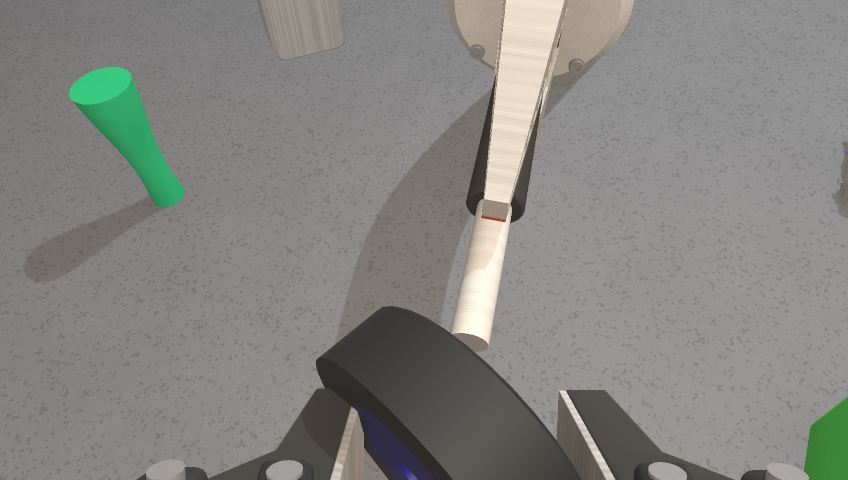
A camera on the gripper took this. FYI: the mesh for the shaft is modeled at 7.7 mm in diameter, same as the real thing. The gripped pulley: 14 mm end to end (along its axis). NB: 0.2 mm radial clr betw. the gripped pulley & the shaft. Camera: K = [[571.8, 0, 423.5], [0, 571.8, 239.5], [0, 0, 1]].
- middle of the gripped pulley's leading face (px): [474, 421]
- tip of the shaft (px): [468, 342]
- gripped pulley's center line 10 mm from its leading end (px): [432, 463]
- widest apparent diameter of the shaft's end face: 41 px
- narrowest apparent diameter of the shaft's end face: 17 px
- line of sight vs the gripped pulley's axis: 74°
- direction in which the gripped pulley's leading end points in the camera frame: [0.72, -0.56, 0.40]
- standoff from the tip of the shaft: 14 mm
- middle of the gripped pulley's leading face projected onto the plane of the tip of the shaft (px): [487, 346]
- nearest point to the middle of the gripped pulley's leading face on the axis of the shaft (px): [453, 417]
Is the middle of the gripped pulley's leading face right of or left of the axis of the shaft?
right
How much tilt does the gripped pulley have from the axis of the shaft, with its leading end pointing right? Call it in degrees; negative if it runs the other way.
34
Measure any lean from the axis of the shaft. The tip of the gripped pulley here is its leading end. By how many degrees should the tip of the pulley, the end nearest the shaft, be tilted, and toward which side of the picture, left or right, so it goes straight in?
34° to the left
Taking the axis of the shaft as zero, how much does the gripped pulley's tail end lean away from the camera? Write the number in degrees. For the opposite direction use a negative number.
-1
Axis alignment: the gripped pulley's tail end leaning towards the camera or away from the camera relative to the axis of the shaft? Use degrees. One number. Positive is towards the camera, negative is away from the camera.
1
